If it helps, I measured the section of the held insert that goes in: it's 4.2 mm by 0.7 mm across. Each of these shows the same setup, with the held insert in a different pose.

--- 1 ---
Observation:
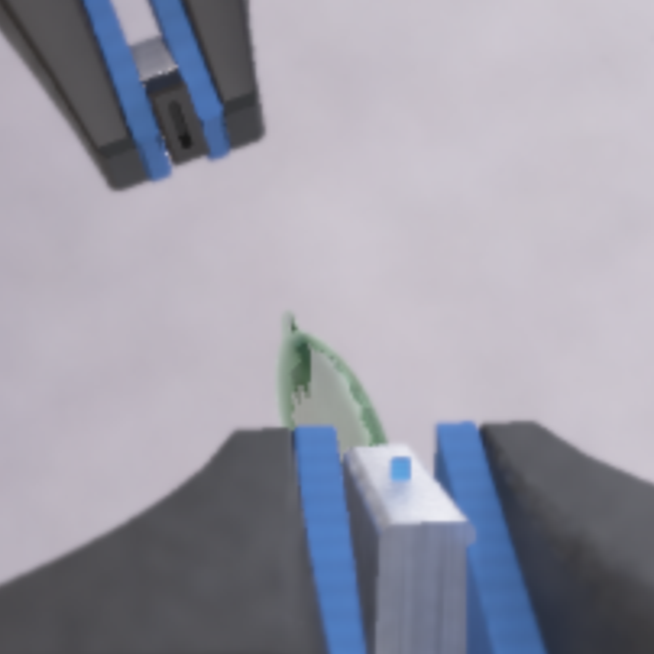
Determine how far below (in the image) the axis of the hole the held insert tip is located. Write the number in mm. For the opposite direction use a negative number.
8
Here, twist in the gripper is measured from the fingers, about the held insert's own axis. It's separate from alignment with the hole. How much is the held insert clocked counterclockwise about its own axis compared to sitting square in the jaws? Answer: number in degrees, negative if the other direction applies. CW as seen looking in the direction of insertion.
-2
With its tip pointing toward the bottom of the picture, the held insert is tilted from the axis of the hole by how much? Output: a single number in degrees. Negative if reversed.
-1
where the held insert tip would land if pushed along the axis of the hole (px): (227, 218)

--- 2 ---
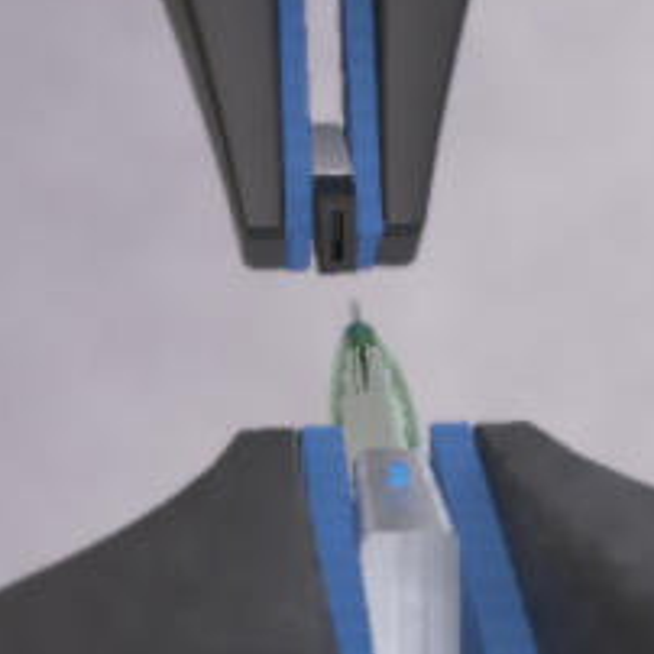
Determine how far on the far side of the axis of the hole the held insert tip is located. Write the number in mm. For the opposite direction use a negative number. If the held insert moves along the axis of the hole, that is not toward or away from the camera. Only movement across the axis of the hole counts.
0
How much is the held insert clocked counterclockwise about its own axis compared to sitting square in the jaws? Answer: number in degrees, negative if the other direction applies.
0
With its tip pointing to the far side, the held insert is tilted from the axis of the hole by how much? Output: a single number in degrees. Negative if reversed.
0
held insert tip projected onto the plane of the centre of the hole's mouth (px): (337, 235)

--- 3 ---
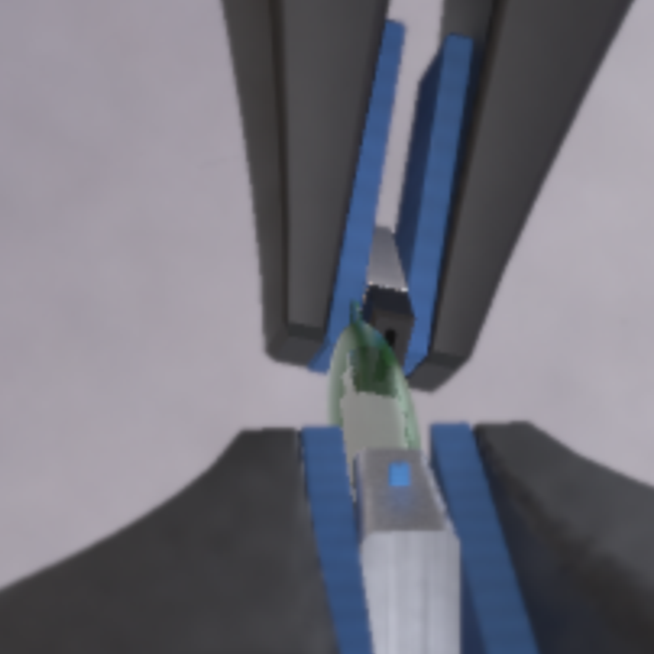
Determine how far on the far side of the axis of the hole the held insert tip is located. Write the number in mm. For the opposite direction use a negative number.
-7
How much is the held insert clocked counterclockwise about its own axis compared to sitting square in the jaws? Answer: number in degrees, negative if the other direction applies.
0
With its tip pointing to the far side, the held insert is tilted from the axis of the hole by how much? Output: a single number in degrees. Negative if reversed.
0
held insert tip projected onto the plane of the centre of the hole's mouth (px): (344, 276)

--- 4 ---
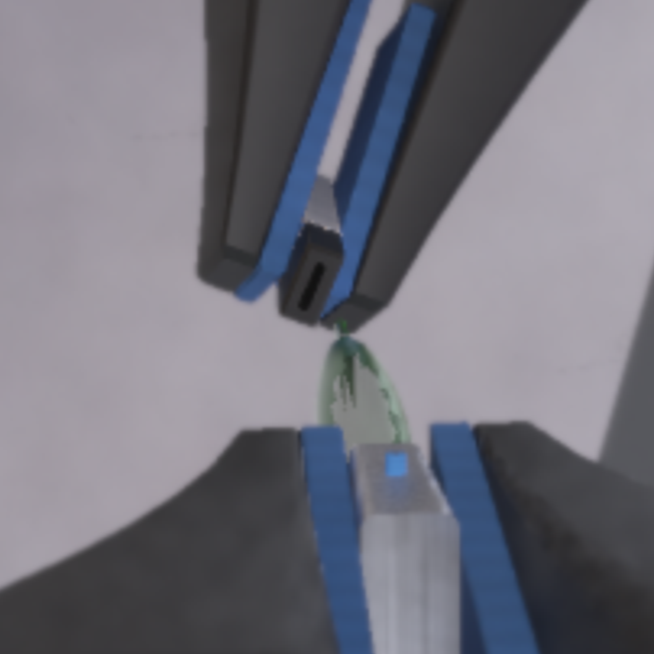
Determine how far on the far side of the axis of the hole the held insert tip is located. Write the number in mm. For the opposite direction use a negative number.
-3
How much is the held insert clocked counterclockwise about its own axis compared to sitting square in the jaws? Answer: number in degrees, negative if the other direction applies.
0
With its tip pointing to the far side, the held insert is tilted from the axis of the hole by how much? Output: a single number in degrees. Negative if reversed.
3
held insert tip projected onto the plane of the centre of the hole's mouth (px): (325, 250)

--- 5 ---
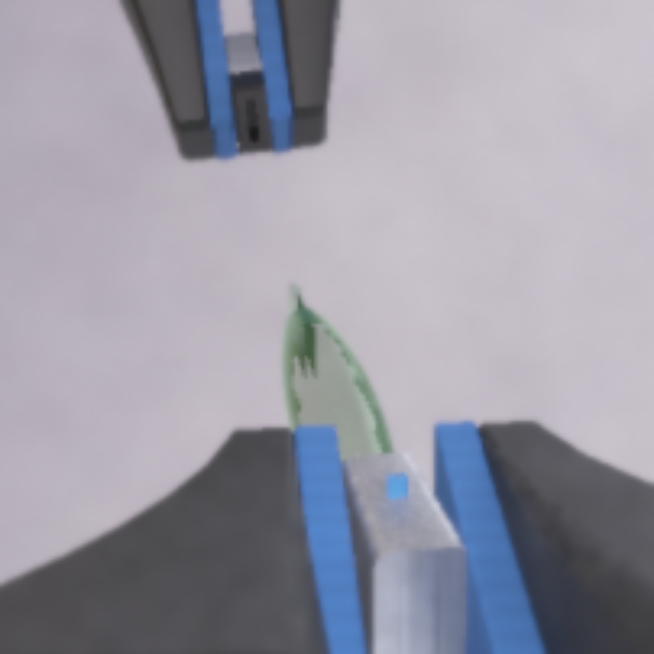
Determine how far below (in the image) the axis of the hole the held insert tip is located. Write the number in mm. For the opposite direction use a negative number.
-1
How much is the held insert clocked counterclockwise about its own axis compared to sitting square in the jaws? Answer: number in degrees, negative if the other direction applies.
0
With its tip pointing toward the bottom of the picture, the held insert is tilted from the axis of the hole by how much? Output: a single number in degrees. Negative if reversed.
-2
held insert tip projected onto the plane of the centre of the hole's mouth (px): (255, 107)

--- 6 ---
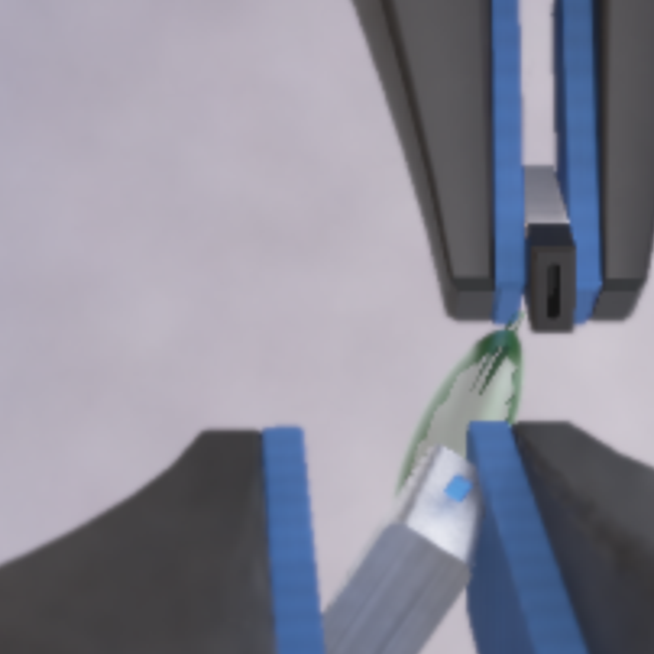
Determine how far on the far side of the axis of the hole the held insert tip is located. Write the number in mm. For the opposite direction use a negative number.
-1
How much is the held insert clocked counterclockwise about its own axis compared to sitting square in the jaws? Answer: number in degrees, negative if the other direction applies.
-31
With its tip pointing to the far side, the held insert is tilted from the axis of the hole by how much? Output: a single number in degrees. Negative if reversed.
3
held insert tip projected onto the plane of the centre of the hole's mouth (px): (500, 290)

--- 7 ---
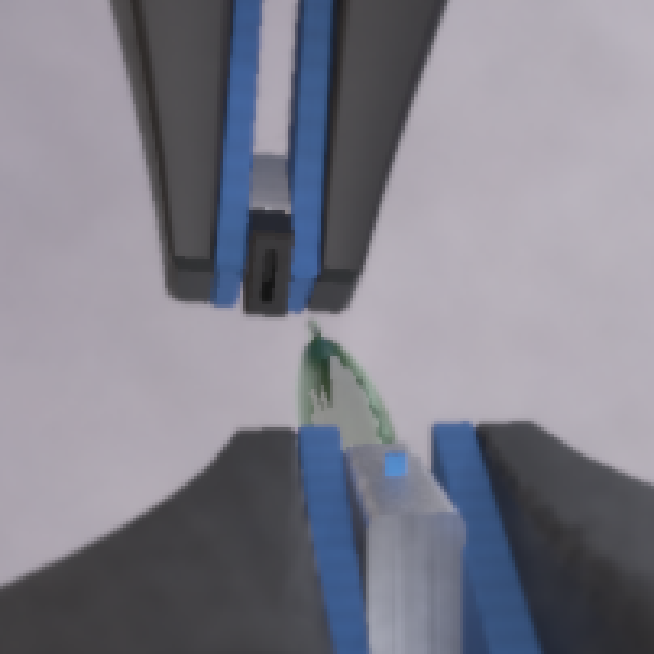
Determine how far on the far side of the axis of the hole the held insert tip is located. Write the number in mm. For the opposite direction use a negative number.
2
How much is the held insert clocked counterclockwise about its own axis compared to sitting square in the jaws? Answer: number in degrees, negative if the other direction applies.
0
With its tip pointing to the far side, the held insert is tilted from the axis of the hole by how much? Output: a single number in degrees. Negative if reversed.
2
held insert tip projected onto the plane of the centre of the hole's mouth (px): (305, 292)

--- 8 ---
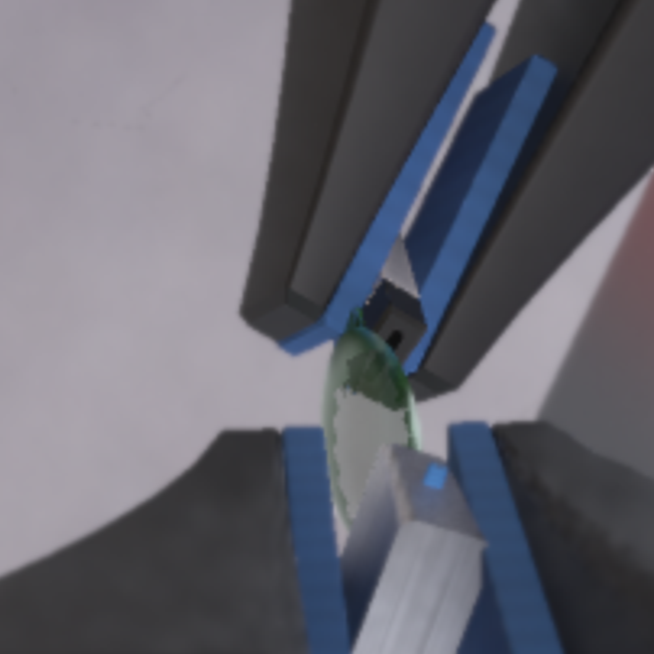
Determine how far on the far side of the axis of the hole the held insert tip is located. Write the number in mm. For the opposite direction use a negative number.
-2
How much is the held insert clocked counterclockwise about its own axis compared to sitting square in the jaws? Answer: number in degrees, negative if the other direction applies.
-19
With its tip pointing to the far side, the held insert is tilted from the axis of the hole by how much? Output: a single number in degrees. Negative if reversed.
1
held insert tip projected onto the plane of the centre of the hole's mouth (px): (348, 331)
